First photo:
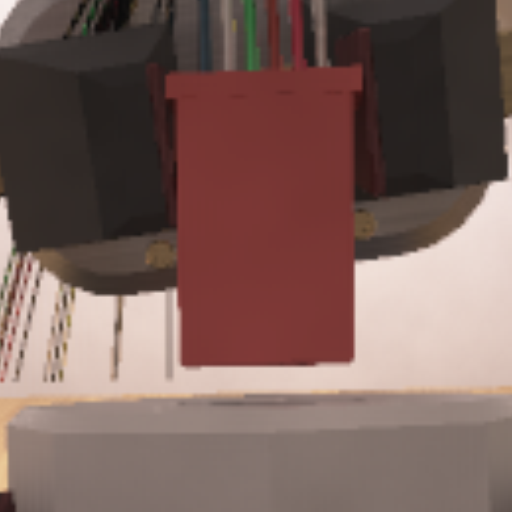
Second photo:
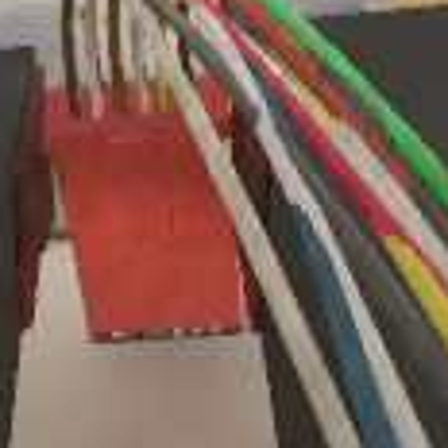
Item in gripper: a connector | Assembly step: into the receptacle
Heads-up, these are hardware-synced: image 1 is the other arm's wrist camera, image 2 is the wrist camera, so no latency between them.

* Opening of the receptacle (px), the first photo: (270, 402)
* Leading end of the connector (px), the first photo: (266, 365)
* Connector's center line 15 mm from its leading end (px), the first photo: (264, 193)
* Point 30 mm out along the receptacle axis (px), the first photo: (262, 46)
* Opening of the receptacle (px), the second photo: (165, 313)
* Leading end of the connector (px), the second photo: (164, 307)
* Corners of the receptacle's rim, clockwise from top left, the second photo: (89, 294), (240, 283), (246, 334), (87, 345)
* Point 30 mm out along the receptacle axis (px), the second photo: (130, 68)
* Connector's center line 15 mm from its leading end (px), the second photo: (146, 189)
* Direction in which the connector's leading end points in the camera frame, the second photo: [0.18, 0.84, 0.51]
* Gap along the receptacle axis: 3 mm
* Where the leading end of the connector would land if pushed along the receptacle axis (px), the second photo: (168, 330)
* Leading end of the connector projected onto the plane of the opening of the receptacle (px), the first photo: (267, 401)
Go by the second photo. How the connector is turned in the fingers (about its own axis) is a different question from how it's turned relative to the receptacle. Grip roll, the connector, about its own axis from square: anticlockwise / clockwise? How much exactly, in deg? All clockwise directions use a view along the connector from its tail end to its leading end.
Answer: 1 degree clockwise
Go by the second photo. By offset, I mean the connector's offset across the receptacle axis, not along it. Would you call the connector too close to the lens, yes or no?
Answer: Yes
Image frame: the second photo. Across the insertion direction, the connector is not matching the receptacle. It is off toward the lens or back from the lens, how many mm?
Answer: Toward the lens, 2 mm.
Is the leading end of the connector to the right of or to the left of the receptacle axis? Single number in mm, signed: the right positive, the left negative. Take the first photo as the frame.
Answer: 0
